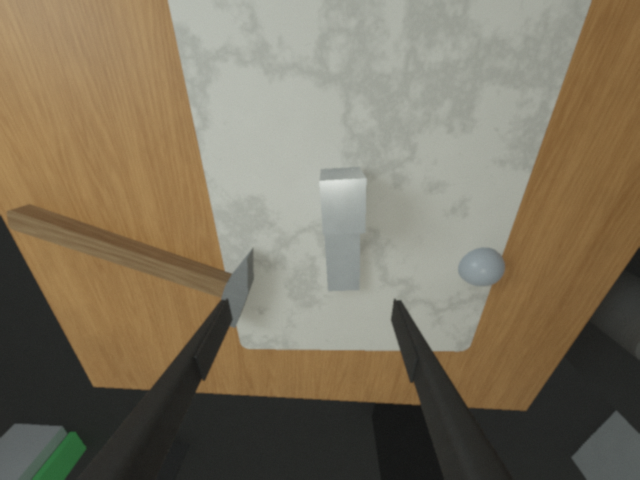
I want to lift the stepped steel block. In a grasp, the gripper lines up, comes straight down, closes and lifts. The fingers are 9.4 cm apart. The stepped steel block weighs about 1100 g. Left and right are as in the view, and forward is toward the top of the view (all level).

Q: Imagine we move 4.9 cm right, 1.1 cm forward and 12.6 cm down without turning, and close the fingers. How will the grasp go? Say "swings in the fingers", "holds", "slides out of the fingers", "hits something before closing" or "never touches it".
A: holds

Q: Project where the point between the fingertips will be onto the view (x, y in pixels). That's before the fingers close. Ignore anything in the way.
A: [366, 214]
